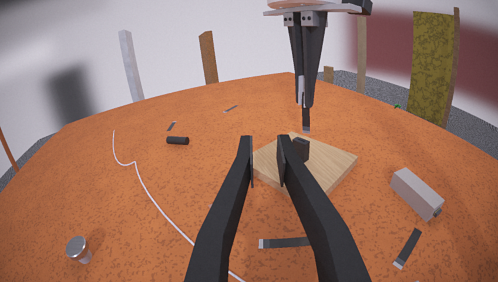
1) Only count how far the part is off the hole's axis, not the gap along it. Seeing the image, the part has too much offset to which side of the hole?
The right
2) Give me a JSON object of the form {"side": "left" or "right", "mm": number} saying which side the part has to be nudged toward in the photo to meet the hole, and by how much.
{"side": "left", "mm": 6.7}
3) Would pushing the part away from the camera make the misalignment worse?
Yes
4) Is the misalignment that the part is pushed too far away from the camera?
Yes
